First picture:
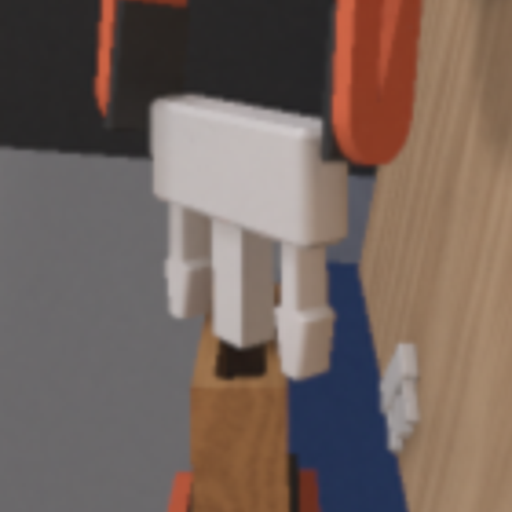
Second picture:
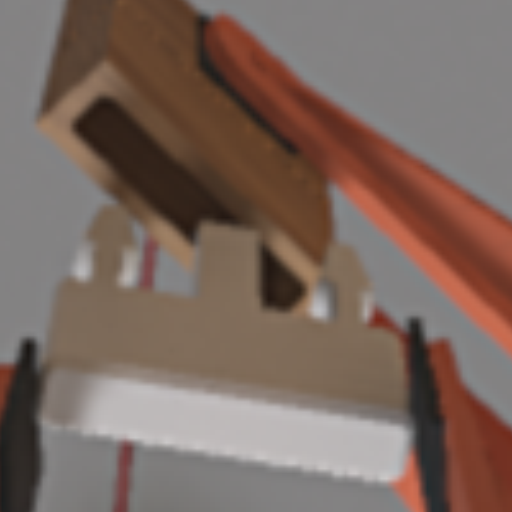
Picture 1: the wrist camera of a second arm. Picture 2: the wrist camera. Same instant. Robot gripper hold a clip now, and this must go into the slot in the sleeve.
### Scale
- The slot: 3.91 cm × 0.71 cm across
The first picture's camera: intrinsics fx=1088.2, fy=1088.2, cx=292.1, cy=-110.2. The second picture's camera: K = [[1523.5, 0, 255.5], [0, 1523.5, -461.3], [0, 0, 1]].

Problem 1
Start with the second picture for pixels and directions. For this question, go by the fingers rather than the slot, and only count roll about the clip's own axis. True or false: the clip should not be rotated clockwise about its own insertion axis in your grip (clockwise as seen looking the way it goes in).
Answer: True

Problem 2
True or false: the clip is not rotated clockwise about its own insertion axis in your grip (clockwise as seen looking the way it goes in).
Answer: False

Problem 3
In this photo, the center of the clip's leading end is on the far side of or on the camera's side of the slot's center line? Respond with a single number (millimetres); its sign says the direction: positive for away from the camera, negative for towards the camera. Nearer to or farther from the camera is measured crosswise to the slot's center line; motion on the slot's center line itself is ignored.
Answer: +4.4

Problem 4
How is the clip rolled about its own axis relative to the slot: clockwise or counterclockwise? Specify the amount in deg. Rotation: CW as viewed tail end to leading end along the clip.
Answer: counterclockwise, 35.5 degrees

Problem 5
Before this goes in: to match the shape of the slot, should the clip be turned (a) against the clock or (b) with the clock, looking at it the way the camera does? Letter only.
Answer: b

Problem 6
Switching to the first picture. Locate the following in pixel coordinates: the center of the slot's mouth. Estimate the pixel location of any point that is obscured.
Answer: [244, 328]

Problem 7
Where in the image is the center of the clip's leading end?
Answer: [243, 339]

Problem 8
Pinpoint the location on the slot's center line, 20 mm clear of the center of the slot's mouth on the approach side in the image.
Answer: [242, 195]

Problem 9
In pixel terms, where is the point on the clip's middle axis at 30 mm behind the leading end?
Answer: [241, 132]

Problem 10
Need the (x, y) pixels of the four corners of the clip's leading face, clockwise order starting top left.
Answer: [169, 313], [199, 306], [330, 369], [296, 379]

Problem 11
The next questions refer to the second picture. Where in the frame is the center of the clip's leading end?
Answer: [225, 243]

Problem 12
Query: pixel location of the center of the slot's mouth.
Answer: [190, 209]

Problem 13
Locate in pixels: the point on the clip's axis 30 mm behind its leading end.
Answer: [224, 404]

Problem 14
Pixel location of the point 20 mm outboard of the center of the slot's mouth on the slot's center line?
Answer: [186, 306]

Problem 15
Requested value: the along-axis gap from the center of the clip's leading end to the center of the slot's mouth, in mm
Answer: 0.6 mm

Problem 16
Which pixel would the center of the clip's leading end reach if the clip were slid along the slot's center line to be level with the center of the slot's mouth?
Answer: [225, 241]

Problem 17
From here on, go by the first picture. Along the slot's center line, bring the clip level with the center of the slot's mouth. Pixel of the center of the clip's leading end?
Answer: [243, 343]

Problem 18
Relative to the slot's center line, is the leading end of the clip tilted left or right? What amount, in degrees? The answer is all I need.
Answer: 0.0 degrees
